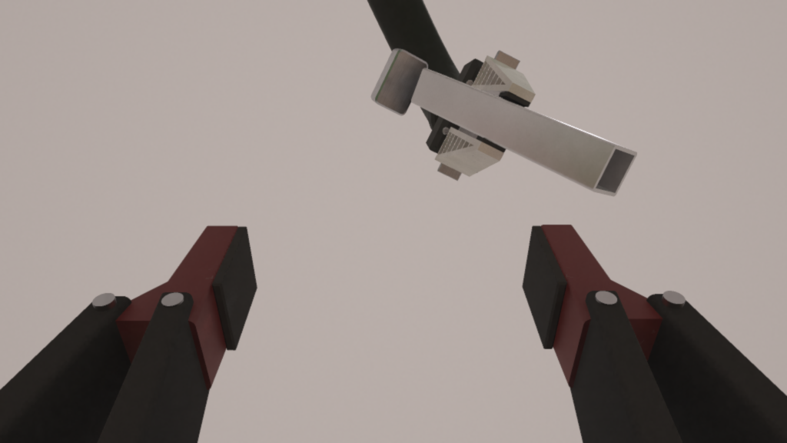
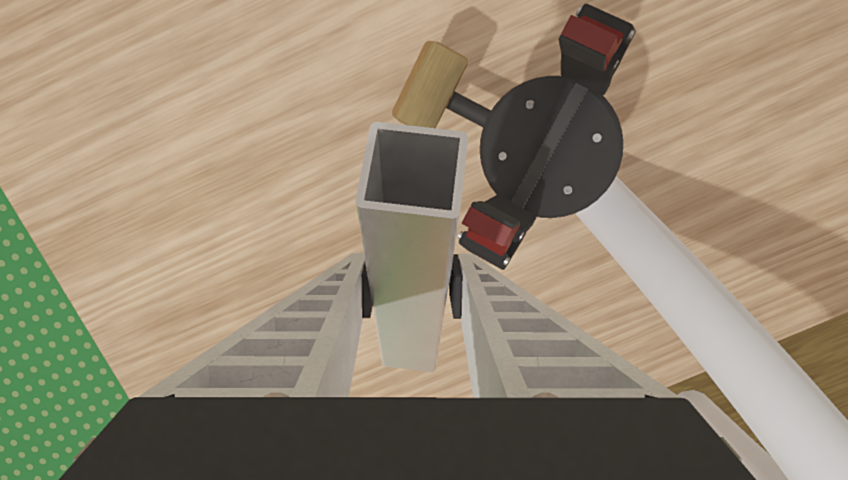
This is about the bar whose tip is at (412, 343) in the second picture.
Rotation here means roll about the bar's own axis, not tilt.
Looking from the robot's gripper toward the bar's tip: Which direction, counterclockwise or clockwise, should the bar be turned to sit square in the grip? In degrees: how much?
Counterclockwise, 7 deg
